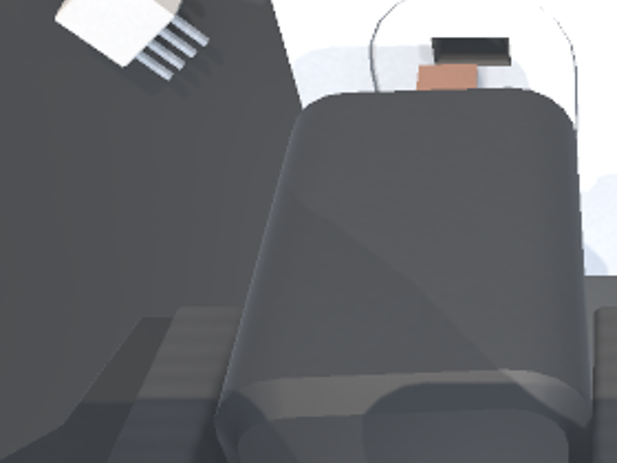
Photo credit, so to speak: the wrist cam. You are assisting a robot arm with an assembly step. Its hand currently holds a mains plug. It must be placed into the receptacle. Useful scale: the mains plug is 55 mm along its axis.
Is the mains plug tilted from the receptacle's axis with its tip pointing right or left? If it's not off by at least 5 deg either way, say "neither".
neither

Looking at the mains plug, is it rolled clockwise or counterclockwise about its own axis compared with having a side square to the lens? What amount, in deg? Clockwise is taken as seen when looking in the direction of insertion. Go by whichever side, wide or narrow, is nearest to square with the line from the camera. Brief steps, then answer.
Across its tip, its midline runs from (427, 118) to (482, 116)
Square to the camera, that would run from (427, 114) to (482, 120)
So it's rolled about 10° counterclockwise
=> 10 deg counterclockwise

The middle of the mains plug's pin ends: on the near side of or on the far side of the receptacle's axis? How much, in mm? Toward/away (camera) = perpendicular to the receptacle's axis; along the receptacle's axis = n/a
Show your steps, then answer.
Tip at (455, 117), receptacle at (477, 99)
Gap along the axis ≈ 0.9 mm
Pushed straight in, it lands at (455, 112)
Its miss has a component of 16.4 px to the far side
Scale that way ≈ 6.92 px/mm
Offset = 16.4 / 6.92 = 2.4 mm
=> 2.4 mm to the far side

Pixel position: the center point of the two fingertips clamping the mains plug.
(434, 381)

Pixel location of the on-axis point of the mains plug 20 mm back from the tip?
(445, 231)

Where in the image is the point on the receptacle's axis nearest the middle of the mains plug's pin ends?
(476, 104)
